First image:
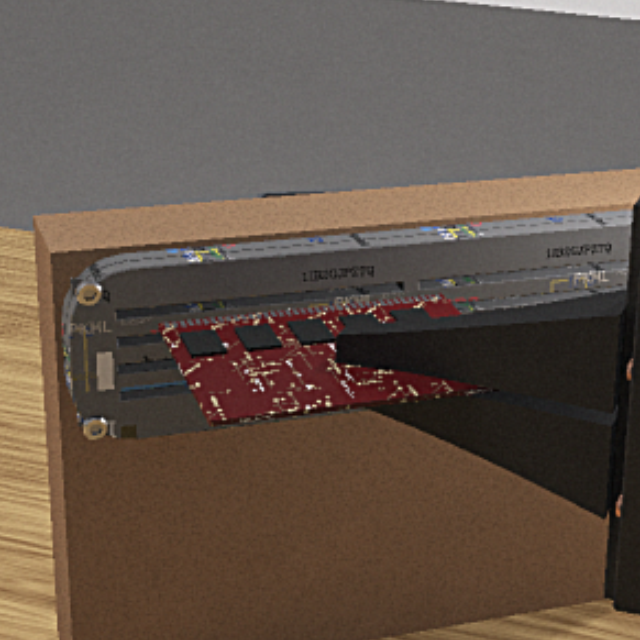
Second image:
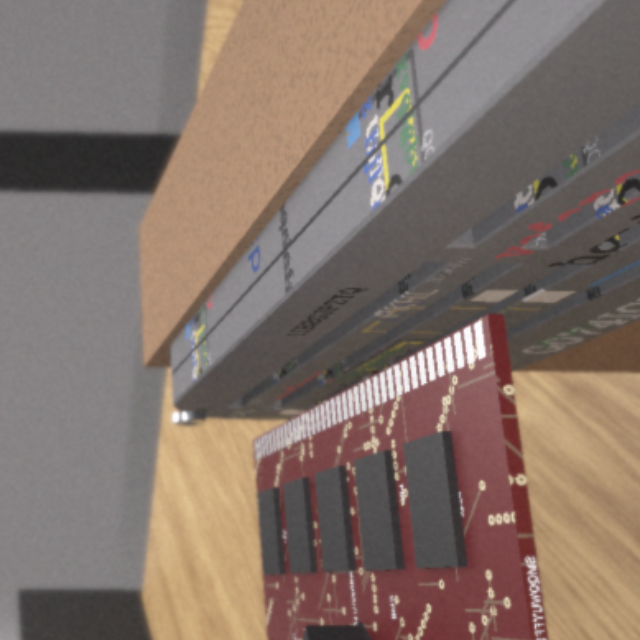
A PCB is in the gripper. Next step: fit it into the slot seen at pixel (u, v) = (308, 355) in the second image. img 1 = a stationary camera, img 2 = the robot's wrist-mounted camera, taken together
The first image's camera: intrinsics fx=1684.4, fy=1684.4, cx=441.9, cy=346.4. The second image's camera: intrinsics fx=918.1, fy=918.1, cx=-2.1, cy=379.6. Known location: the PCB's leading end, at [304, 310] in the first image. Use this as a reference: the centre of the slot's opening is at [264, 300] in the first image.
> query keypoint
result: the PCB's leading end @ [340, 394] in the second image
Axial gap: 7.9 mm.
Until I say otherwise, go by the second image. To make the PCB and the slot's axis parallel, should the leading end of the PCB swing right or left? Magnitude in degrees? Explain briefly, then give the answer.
Leading end at [340, 394]
20 mm back along its center line: [354, 541]
If it were straight, that would be at [352, 541]
The difference has a component of 2.1 px right
At about 8.0 px/mm, that's 2.1 / 8.0 = 0.3 mm
Its back end leans asin(0.3 / 20) = 1° that way, so its leading end points left
Answer: Right, 1°
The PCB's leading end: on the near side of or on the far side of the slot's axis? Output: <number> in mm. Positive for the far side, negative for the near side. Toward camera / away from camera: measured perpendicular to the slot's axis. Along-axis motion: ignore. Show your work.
The second image: leading end at [340, 394], slot at [308, 355]
The first image: leading end at [304, 310], slot at [264, 300]
Let g be the gap along the axis, d the offset away from the second image's camera, and s the offset to the right in the second image
s ≈ 4.0 mm
In the second image it looks 5.8 mm out along the axis: 0.97 g + 0.24 d = 5.8
In the first image it looks 6.9 mm across the axis (right is positive): -0.98 d - 0.21 s = 6.9
Solving: g = 7.9 mm, d = -7.9 mm
Answer: -7.9
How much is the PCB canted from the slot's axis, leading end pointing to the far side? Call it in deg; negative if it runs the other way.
-1
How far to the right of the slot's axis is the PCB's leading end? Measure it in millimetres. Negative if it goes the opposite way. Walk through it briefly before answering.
Leading end at [340, 394], slot at [308, 355]
Gap along the axis ≈ 7.9 mm
Pushed straight in, it lands at [335, 339]
Its miss has a component of 28.9 px right
Scale that way ≈ 7.31 px/mm
Offset = 28.9 / 7.31 = 4.0 mm
Answer: 4.0
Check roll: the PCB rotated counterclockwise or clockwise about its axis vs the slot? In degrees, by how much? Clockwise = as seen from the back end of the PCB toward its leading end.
0°
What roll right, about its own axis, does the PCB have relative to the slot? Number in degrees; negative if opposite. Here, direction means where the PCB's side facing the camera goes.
0
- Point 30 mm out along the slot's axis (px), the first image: [295, 342]
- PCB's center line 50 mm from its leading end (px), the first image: [361, 388]
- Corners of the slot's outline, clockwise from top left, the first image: [119, 310], [400, 282], [400, 291], [119, 319]
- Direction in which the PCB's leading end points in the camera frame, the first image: [-0.35, -0.39, 0.85]
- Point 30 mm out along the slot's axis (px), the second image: [323, 559]
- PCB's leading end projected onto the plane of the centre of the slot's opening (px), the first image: [295, 300]
